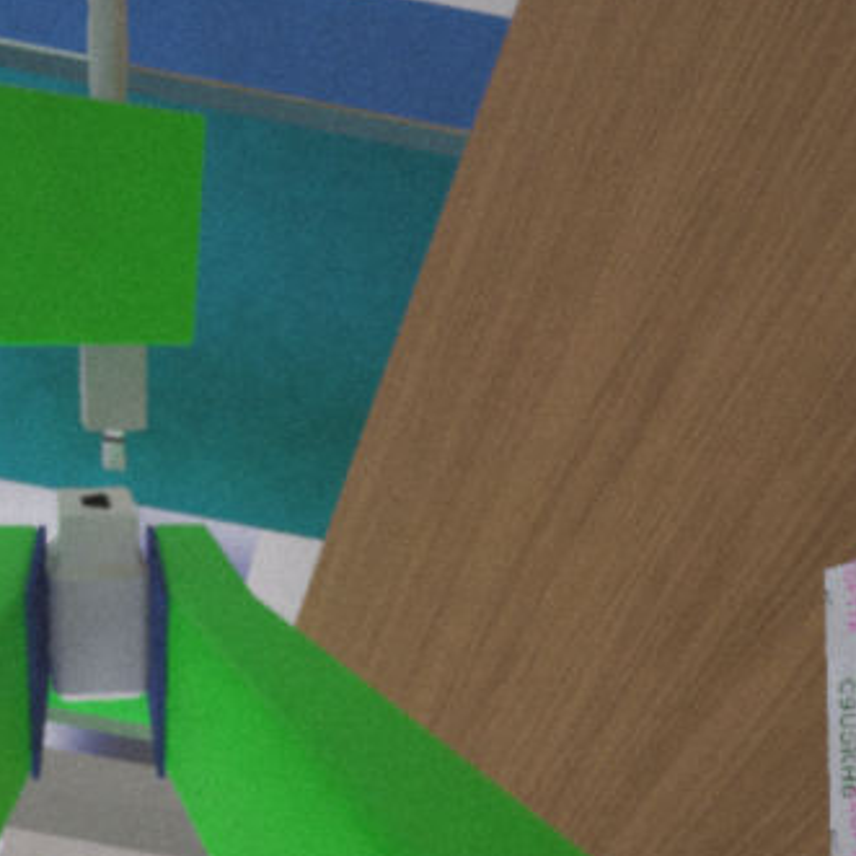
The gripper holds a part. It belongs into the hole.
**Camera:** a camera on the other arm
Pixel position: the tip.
(112, 465)

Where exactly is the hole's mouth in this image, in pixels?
(95, 500)

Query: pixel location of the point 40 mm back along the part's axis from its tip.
(108, 103)

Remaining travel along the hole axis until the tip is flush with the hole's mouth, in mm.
4.5 mm

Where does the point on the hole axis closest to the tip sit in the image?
(94, 465)

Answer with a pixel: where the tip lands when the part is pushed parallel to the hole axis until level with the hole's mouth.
(113, 500)

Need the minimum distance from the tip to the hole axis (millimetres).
2.2 mm
